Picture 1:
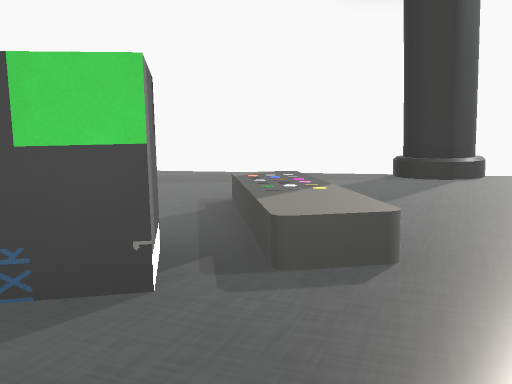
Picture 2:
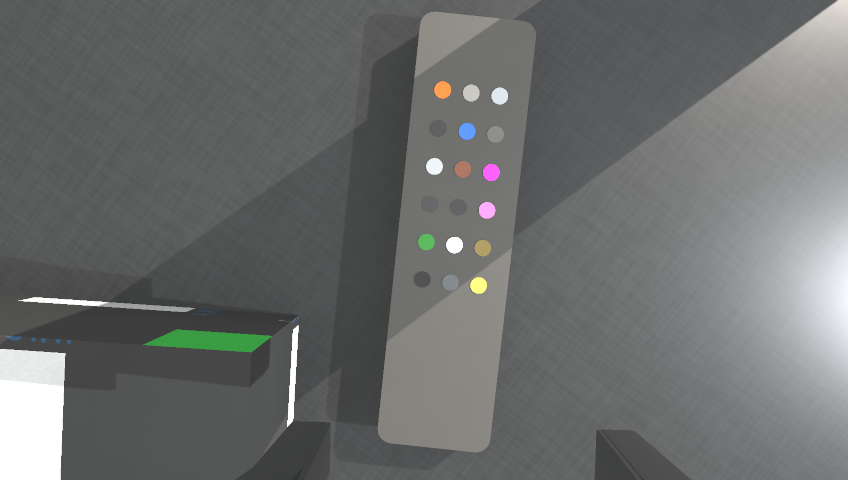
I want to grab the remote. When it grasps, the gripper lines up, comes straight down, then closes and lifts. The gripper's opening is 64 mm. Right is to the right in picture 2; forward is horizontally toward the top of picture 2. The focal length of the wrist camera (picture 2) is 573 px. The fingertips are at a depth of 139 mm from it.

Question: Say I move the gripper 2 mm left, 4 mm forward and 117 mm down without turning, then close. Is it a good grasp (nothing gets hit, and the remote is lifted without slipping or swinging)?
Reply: Yes.

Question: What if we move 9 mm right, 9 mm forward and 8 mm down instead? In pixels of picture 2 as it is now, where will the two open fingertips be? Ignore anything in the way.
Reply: (368, 409) and (619, 415)

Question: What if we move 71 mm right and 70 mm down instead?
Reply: (556, 376) and (732, 381)

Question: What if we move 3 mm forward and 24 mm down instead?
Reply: (344, 412) and (570, 418)

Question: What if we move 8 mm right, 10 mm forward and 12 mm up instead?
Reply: (359, 433) and (649, 441)

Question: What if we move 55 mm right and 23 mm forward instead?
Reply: (556, 365) and (823, 373)

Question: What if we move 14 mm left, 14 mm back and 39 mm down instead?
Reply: (307, 449) and (512, 455)

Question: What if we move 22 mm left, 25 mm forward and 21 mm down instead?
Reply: (262, 337) and (493, 343)
